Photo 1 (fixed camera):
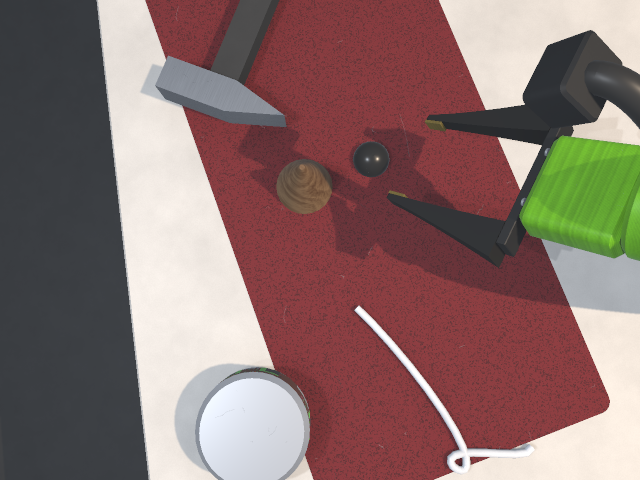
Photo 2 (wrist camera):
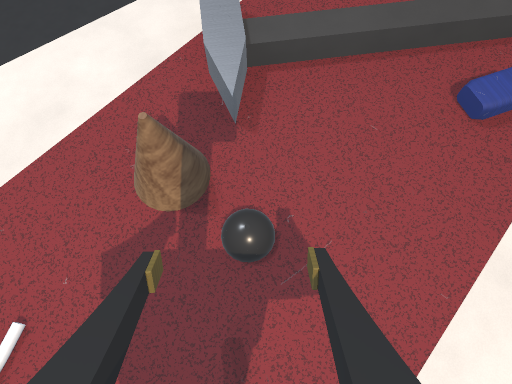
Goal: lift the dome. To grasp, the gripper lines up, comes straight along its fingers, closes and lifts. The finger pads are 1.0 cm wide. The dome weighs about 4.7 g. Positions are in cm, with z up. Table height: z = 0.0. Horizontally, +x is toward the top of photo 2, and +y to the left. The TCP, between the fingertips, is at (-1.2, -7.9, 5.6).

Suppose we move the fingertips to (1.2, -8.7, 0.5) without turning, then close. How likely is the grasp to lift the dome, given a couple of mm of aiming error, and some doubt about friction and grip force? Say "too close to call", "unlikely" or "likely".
too close to call

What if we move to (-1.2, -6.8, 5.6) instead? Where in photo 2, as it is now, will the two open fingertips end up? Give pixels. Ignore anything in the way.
(133, 259) and (278, 256)
